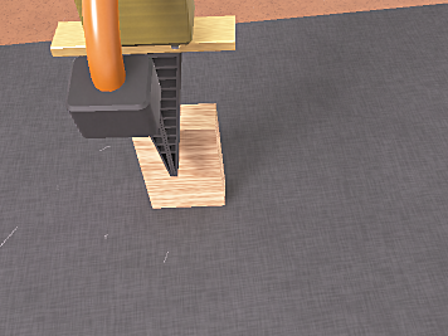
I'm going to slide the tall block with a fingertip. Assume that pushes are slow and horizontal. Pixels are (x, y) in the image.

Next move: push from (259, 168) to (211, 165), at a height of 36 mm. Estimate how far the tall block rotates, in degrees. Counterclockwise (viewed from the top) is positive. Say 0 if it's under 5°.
0
